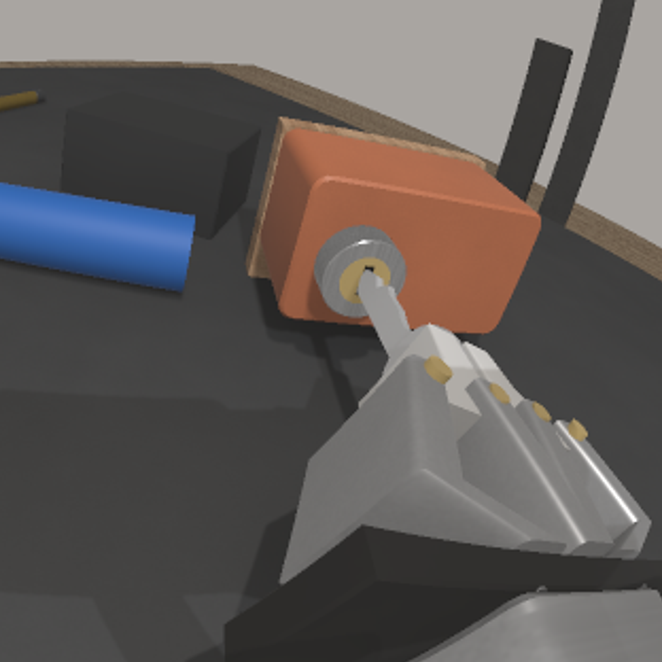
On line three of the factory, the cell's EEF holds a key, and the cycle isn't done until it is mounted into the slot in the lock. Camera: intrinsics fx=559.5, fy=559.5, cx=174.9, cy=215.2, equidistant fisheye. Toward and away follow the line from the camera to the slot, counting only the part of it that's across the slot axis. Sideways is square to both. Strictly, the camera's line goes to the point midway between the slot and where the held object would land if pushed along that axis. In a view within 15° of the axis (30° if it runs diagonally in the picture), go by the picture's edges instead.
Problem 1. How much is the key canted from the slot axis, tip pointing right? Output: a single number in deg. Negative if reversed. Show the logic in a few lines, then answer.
Tip at [366, 274]
30 mm back along its center line: [404, 344]
If it were straight, that would be at [404, 344]
The difference has a component of 0.0 px right
At about 4.53 px/mm, that's 0.0 / 4.53 = 0.0 mm
Its rear end leans asin(0.0 / 30) = 0° that way
=> 0
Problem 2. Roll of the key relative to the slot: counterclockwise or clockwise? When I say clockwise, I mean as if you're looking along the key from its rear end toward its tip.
clockwise
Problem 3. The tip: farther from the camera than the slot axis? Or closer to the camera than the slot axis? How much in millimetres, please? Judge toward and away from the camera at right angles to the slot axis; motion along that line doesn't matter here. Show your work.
Tip at [366, 274], slot at [364, 281]
Gap along the axis ≈ 2.1 mm
Pushed straight in, it lands at [364, 270]
Its miss has a component of 9.6 px closer to the camera
Scale that way ≈ 2.98 px/mm
Offset = 9.6 / 2.98 = 3.2 mm
=> 3.2 mm closer
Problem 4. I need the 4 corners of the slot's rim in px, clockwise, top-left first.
[365, 265], [375, 266], [364, 296], [354, 295]
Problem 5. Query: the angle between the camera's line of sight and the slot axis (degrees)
37
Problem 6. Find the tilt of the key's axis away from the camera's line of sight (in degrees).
37
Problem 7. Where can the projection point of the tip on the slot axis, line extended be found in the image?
[367, 285]
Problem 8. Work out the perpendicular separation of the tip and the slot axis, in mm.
3.4
